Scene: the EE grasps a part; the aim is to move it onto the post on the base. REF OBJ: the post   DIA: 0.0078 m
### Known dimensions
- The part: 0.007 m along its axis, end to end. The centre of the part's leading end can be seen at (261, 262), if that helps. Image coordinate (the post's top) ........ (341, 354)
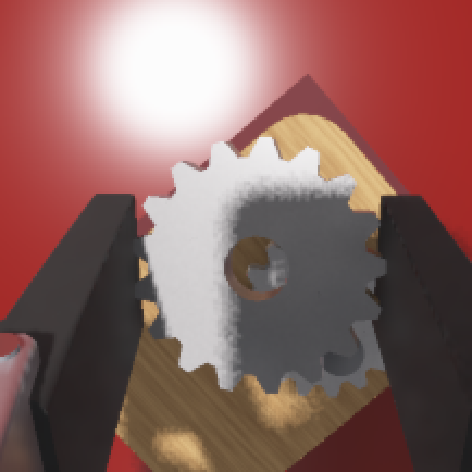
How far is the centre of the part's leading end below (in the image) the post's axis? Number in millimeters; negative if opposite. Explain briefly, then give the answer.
Leading end at (261, 262), post at (341, 354)
Gap along the axis ≈ 9.7 mm
Pushed straight on, it lands at (261, 254)
Its miss has a component of 101.4 px up in the image
Scale that way ≈ 5.8 px/mm
Offset = 101.4 / 5.8 = 17.5 mm
Final answer: -17.5
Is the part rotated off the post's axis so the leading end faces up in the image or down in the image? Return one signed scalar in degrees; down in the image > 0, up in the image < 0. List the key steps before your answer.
Leading end at (261, 262)
10 mm back along its center line: (254, 271)
If it were straight, that would be at (261, 271)
The difference has a component of 0.5 px down in the image
At about 7.04 px/mm, that's 0.5 / 7.04 = 0.1 mm
Its tail end leans asin(0.1 / 10) = 1° that way, so its leading end points up in the image
Final answer: -1
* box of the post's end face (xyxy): [319, 332, 364, 376]
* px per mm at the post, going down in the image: 5.6
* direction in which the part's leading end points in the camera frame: [0.04, -0.04, 1.00]
